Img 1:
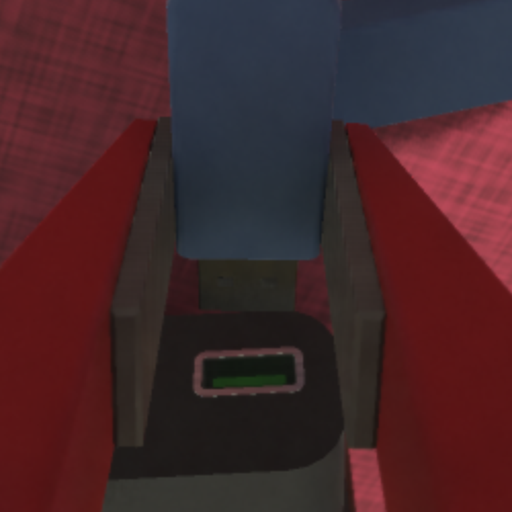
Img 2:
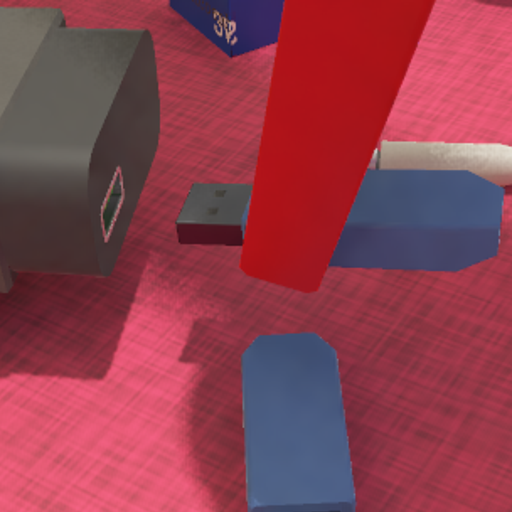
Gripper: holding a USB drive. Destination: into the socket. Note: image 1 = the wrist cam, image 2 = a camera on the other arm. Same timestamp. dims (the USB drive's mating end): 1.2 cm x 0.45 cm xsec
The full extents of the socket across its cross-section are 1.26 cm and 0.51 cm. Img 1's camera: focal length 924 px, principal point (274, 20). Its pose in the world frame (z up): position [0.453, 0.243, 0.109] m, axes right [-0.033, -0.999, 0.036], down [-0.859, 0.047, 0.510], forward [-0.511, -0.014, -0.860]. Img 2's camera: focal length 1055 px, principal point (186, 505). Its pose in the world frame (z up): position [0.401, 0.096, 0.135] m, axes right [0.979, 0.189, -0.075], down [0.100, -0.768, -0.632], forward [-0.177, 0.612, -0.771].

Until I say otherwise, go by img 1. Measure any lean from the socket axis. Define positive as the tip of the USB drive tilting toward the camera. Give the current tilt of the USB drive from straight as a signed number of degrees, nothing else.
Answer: -4.4
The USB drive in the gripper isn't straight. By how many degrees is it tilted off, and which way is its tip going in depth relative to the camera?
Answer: 4.4°, tip away from the camera
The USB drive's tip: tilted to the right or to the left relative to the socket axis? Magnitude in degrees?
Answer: Left, 3.4°
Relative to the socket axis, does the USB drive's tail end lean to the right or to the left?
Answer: Right
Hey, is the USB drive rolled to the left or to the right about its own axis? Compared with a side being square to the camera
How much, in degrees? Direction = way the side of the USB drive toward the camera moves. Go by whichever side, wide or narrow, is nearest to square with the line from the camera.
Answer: Right, 0.3°
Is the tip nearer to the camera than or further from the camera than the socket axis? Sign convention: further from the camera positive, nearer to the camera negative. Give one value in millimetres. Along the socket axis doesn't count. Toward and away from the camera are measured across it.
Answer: 0.7
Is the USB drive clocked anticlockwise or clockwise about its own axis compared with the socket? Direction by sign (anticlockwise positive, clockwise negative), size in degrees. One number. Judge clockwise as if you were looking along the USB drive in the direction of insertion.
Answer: -1.6
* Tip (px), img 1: (247, 297)
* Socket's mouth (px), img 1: (248, 371)
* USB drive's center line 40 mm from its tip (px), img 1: (253, 42)
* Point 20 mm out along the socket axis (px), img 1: (241, 262)
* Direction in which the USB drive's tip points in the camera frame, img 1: [-0.03, 0.82, 0.57]
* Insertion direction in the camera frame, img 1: [0.03, 0.86, 0.51]
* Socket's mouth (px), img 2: (112, 204)
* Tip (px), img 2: (185, 213)
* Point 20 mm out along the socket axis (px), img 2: (225, 210)
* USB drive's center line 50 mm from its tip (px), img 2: (485, 221)
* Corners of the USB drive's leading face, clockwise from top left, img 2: (192, 182), (196, 204), (178, 244), (174, 221)
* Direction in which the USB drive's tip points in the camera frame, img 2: [-0.96, -0.10, 0.27]
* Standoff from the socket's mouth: 13.1 mm
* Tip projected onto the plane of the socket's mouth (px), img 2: (112, 209)
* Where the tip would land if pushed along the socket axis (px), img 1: (251, 366)
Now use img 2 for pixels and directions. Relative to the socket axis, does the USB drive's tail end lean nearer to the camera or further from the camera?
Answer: Nearer
